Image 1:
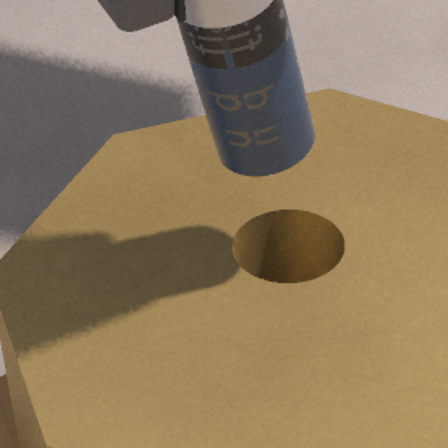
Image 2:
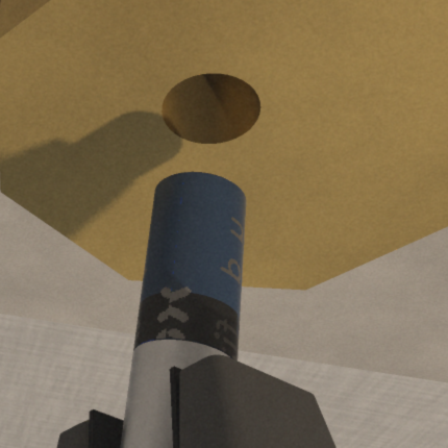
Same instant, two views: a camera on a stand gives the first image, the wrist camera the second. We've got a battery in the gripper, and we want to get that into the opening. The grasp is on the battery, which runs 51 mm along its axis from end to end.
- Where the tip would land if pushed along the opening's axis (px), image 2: (194, 112)
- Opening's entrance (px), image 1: (288, 245)
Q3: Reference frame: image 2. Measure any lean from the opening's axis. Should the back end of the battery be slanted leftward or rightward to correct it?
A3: It should be slanted rightward.
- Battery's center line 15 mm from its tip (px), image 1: (244, 62)
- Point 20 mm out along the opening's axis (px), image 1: (286, 137)
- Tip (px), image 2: (200, 195)
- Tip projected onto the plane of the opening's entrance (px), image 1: (269, 243)
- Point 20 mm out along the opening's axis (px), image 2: (219, 199)
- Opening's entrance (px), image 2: (210, 109)
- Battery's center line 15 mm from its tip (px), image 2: (191, 283)
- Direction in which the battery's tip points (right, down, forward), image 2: [0.17, -0.74, 0.65]
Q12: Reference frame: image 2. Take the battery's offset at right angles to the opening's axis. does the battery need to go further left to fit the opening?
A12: no
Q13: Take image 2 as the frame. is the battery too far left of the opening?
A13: yes
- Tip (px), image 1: (266, 143)
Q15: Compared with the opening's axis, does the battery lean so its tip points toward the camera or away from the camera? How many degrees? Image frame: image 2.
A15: 7.7° toward
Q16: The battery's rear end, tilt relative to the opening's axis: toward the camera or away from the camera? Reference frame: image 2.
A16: Away
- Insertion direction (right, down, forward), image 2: [0.05, -0.64, 0.77]
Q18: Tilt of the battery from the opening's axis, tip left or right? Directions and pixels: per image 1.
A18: Right
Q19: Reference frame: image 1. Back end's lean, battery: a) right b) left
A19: b
